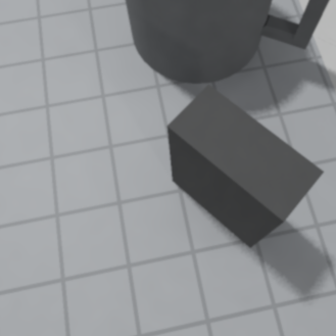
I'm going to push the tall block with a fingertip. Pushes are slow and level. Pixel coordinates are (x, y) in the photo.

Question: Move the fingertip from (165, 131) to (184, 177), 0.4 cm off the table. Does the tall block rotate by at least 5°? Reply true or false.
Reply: true
